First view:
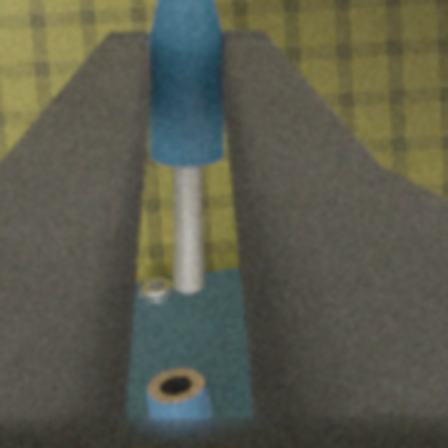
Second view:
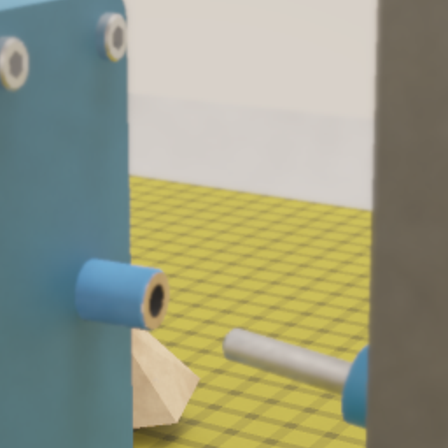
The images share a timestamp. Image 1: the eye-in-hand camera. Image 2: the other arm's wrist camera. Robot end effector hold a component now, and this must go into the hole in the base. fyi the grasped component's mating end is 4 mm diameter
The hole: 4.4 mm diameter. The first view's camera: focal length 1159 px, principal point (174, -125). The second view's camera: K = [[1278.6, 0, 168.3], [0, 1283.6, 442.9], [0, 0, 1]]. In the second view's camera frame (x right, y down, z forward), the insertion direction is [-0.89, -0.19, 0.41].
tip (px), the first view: (188, 289)
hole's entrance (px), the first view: (175, 385)
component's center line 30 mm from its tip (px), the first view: (186, 62)
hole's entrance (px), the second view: (156, 300)
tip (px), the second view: (228, 342)
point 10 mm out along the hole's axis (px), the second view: (228, 312)
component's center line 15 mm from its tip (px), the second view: (337, 376)
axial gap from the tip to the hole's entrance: 11.6 mm
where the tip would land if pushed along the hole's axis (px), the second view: (144, 327)
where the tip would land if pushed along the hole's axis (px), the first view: (201, 371)
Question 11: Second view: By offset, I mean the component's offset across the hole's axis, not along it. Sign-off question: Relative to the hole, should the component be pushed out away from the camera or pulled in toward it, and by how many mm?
Out away from the camera, 2.1 mm
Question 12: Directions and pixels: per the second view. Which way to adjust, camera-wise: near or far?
Far.
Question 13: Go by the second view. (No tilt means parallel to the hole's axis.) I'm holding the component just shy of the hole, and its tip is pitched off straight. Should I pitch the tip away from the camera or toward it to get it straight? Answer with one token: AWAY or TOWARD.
TOWARD
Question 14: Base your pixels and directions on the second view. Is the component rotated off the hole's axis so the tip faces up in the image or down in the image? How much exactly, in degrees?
up, 6 degrees
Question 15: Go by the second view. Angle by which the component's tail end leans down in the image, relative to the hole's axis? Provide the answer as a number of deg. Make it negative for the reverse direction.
6
